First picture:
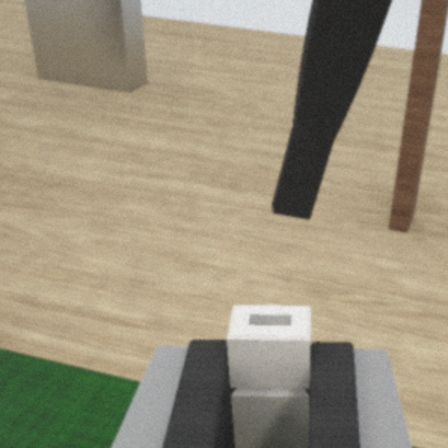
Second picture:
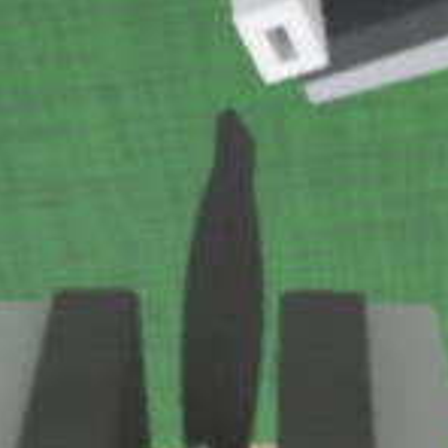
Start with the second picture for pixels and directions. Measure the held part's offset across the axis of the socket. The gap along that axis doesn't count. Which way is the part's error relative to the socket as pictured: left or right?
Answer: Left

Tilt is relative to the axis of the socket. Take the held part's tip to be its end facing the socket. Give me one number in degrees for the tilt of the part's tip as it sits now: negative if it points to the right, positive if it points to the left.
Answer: -4°

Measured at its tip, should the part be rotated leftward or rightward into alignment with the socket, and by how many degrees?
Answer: Leftward, 4°

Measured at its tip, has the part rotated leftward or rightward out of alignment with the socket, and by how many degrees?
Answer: Rightward, 4°

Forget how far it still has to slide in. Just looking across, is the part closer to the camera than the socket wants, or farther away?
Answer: closer

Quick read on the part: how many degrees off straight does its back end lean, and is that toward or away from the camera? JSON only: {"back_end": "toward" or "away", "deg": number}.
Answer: {"back_end": "toward", "deg": 14}

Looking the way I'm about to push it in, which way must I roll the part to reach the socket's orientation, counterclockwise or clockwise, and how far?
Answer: Clockwise, 9°.

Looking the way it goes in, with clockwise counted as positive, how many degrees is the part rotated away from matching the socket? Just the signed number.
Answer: -9

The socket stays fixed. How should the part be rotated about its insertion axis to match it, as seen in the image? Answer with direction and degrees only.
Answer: clockwise 9 degrees
